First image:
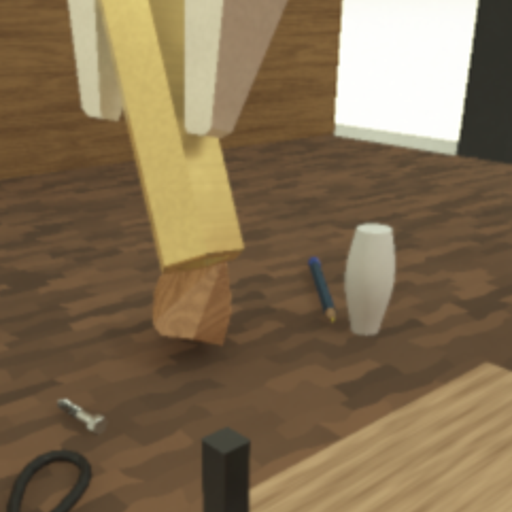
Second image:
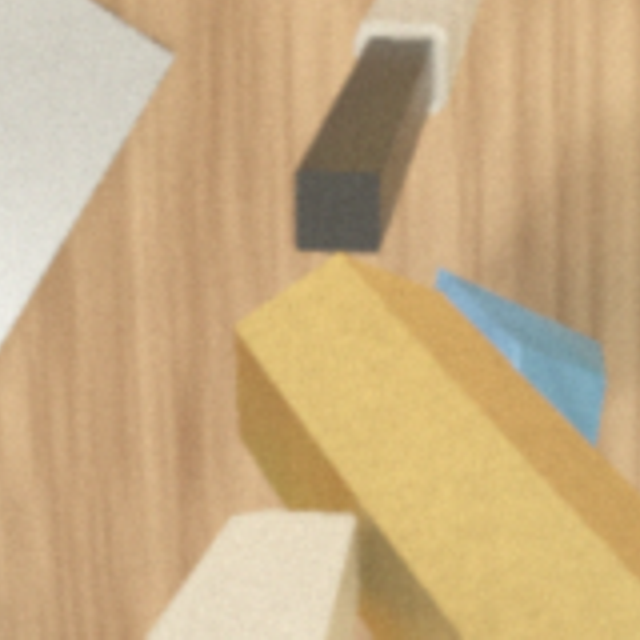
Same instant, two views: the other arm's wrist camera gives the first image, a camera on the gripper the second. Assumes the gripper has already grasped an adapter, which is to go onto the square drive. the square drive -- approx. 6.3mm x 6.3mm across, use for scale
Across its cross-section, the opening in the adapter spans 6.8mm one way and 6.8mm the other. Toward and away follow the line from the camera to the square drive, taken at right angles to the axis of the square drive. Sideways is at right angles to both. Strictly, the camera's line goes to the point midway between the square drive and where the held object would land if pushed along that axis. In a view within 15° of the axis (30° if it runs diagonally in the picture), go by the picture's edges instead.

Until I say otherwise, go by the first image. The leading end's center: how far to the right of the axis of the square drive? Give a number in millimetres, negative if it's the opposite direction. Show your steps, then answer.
Leading end at (202, 263), square drive at (225, 439)
Gap along the axis ≈ 31.2 mm
Pushed straight on, it lands at (205, 432)
Its miss has a component of 20.3 px left
Scale that way ≈ 5.69 px/mm
Offset = 20.3 / 5.69 = 3.6 mm
So: -3.6

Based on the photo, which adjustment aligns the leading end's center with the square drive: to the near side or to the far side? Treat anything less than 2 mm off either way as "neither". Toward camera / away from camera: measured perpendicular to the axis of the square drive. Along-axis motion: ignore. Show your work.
The first image: leading end at (202, 263), square drive at (225, 439)
The second image: leading end at (338, 362), square drive at (337, 212)
Let g be the gap along the axis, d the offset away from the first image's camera, and s the offset to the right in the first image
s ≈ -3.6 mm
In the first image it looks 27.7 mm out along the axis: 0.84 g + 0.54 d + 0.01 s = 27.7
In the second image it looks 3.6 mm across the axis (right is positive): 0.96 d - 0.29 s = 3.6
Solving: g = 31.3 mm, d = 2.7 mm
So: near side

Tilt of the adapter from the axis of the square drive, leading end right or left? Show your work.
Leading end at (202, 263)
30 mm back along its center line: (158, 77)
If it were straight, that would be at (198, 55)
The difference has a component of 44.5 px left
At about 6.76 px/mm, that's 44.5 / 6.76 = 6.6 mm
Its back end leans asin(6.6 / 30) = 13° that way, so its leading end points right
So: right

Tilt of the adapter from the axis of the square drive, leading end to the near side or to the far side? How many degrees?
near side, 26°
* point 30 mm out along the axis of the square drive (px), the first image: (225, 275)
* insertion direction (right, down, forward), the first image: [0.01, 0.89, 0.45]
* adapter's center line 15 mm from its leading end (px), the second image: (443, 491)
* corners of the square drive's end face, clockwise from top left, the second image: (292, 169), (379, 172), (381, 255), (294, 251)
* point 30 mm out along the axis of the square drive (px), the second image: (268, 366)
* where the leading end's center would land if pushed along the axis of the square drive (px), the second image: (395, 201)
